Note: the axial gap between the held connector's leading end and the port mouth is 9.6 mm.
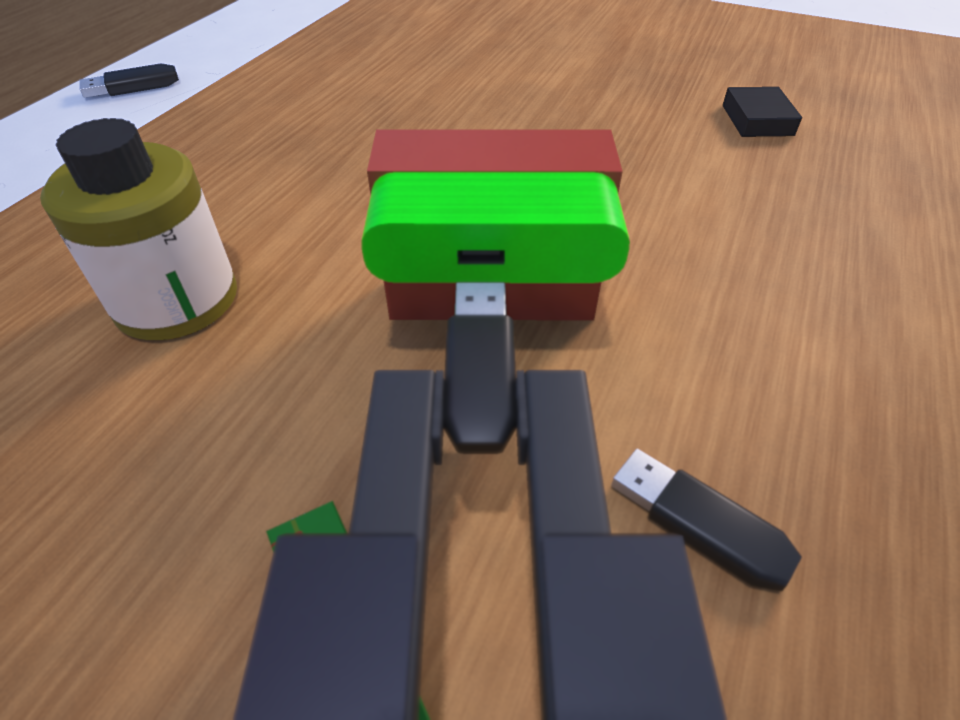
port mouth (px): (481, 257)
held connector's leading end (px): (480, 288)
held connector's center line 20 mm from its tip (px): (480, 350)
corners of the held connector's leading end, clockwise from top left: (456, 282), (504, 282), (504, 295), (457, 295)
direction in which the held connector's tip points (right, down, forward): [0.00, -0.78, 0.63]
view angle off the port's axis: 39°
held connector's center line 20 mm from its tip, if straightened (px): (480, 347)
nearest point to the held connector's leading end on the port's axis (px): (481, 281)
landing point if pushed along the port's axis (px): (480, 264)
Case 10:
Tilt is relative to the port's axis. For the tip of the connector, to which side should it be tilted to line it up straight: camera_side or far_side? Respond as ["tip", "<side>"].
["tip", "far_side"]
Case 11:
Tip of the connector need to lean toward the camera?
No
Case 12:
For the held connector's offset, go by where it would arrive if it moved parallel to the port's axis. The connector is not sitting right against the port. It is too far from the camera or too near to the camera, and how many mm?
Too far from the camera, by 2.4 mm.
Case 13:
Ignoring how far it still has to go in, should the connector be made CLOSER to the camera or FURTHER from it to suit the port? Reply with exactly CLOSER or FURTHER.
CLOSER
